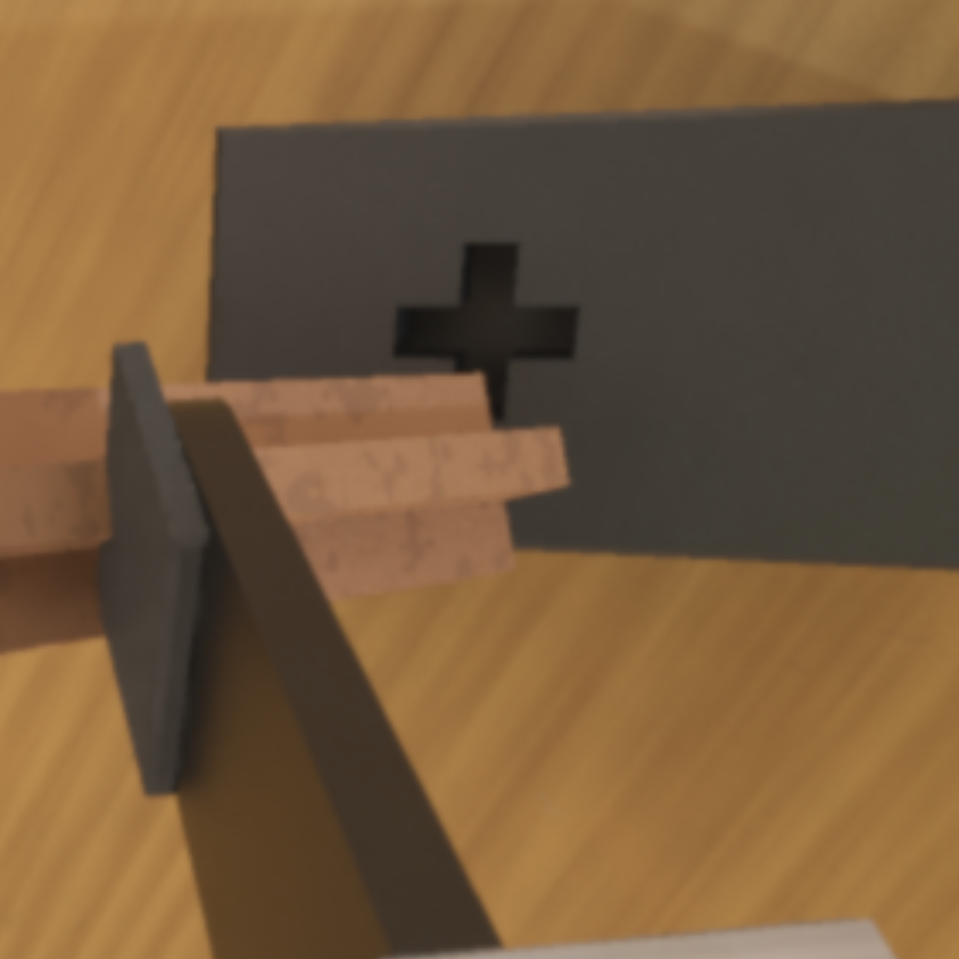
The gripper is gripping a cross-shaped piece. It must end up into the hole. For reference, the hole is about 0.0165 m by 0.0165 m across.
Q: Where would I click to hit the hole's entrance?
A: [484, 332]
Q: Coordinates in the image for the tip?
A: [474, 478]
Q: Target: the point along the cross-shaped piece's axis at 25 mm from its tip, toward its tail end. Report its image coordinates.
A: [275, 498]
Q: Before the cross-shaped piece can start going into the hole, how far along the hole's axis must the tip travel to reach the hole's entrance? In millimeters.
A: Hard to tell from nearly end-on: about 17 to 35 mm. A look from the side would settle it.
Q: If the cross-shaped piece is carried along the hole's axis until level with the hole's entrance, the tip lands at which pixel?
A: [487, 445]
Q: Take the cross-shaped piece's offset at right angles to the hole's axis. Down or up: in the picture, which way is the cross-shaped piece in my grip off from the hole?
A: down
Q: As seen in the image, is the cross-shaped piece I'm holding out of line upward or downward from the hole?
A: downward
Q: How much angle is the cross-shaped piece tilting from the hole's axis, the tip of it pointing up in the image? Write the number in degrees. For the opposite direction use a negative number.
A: -1
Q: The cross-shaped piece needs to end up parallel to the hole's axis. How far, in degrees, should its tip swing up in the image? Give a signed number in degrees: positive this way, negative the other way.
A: 1
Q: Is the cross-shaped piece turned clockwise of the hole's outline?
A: No.
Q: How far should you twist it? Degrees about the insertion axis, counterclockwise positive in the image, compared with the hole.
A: -17
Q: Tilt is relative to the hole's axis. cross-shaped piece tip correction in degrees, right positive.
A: -31
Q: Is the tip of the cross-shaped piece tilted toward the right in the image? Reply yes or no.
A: yes
